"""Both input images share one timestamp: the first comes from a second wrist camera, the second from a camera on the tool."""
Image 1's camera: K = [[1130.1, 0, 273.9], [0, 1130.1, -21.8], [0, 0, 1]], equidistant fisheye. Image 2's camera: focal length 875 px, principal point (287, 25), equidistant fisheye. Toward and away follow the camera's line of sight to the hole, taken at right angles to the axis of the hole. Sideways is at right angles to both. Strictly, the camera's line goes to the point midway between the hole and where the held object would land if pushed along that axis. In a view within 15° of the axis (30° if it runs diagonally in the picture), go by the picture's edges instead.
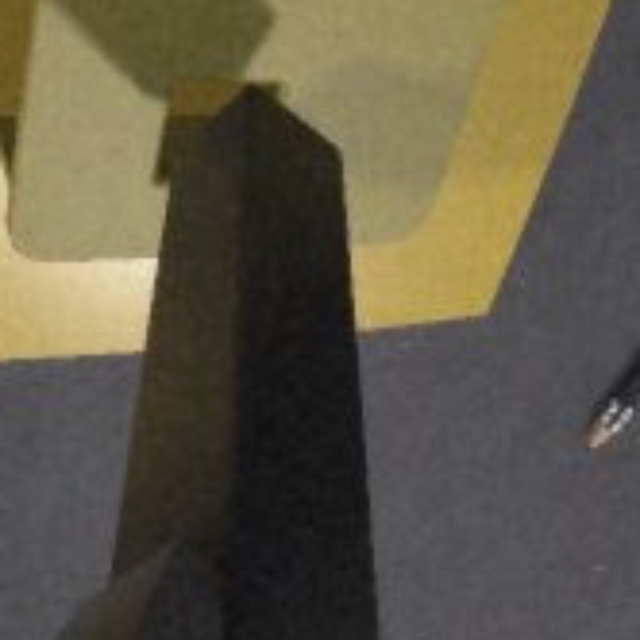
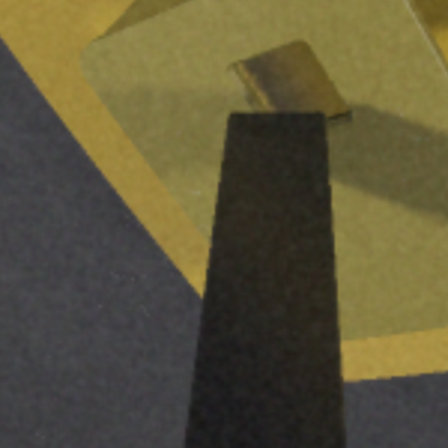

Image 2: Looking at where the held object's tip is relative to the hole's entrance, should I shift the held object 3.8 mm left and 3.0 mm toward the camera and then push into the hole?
No. Tilt the held object's rear end 13 degrees left and 18 degrees away from the camera, pivoting on its tip. Twist it 30 degrees counterclockwise, as seen from its rear end. Then make that move, and guide it straight in.
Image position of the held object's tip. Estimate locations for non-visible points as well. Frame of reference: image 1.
(257, 156)
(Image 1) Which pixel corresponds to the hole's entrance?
(220, 134)
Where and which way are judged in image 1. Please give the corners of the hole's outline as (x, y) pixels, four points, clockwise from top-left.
(176, 85), (286, 85), (261, 179), (155, 183)
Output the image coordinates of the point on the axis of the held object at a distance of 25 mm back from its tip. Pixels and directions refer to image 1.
(253, 260)
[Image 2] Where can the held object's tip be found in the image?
(278, 154)
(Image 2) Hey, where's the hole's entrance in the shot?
(289, 93)
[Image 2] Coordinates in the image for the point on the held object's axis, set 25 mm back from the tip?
(275, 233)
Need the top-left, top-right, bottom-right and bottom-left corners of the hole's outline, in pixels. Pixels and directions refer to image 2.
(229, 68), (303, 42), (350, 117), (276, 138)
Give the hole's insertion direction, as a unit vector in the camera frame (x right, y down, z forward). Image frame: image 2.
[0.34, -0.52, 0.79]
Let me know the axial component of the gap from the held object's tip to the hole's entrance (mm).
13.0 mm
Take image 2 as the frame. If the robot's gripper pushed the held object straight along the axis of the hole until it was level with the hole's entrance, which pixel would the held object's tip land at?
(300, 112)
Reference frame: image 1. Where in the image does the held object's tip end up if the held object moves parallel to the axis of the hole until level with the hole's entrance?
(228, 108)
